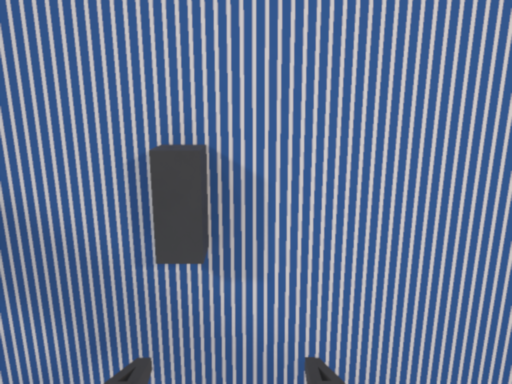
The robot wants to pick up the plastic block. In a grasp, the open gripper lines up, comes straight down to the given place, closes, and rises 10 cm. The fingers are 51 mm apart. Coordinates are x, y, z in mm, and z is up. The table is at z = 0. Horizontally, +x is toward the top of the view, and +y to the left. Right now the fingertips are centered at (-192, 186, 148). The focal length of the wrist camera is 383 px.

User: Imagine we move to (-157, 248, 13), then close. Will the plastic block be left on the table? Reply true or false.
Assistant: true

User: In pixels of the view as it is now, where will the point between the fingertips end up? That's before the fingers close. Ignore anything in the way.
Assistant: (148, 177)

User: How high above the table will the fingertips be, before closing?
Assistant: 13 mm

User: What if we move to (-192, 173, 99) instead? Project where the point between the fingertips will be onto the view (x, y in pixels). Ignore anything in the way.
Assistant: (264, 291)
